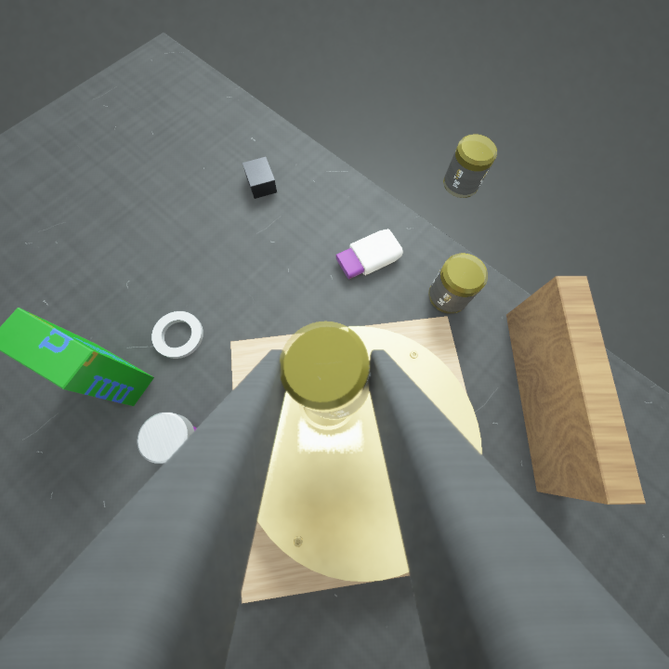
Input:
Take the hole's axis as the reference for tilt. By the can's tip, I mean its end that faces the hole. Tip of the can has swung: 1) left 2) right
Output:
2
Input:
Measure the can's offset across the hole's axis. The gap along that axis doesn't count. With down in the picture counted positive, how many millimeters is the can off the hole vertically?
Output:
3 mm
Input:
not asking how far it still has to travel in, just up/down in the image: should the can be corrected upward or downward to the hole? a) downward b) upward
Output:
b
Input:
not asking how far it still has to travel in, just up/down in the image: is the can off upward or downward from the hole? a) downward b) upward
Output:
a
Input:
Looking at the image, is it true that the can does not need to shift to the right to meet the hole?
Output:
Yes
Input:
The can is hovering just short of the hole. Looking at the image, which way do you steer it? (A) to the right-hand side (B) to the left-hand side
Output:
B
